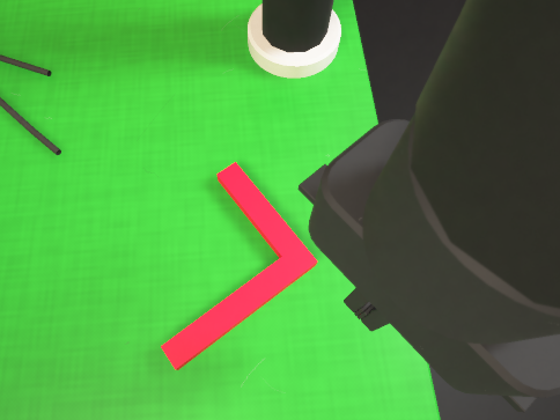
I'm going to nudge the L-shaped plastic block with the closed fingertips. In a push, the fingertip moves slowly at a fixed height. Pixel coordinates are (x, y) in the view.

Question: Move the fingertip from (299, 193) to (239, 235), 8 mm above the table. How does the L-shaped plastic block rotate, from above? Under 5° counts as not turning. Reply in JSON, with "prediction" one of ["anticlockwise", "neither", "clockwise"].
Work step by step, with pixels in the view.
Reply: In the view, it goes mostly left.
The center of mass is at (248, 263).
The push's line passes above the center of mass.
Pushing left, above the center of mass, turns it counterclockwise.
Answer: {"prediction": "anticlockwise"}
